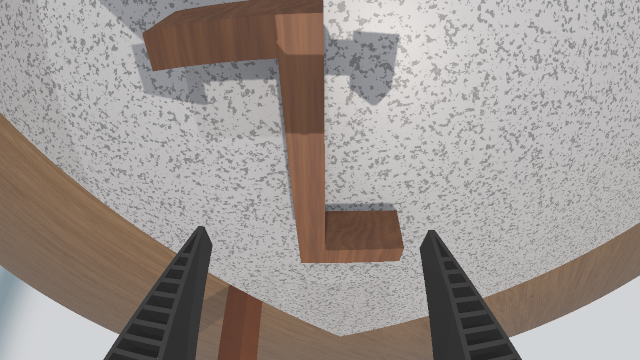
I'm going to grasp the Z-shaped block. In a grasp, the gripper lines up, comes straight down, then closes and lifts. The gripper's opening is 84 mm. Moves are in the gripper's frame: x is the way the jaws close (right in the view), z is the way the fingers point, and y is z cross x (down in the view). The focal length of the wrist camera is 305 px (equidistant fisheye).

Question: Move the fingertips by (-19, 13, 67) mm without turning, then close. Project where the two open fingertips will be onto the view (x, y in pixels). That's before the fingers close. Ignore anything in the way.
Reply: (211, 150) and (358, 152)

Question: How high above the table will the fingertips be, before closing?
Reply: 6 mm

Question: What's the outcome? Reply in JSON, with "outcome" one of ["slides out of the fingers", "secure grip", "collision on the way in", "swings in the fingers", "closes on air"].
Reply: {"outcome": "secure grip"}

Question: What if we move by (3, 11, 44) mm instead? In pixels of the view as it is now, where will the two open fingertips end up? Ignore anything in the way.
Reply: (239, 177) and (404, 179)

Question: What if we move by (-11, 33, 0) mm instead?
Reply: (205, 272) and (380, 278)

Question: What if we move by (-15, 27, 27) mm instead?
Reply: (206, 221) and (369, 225)

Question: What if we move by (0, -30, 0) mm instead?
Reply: (185, 181) and (448, 185)
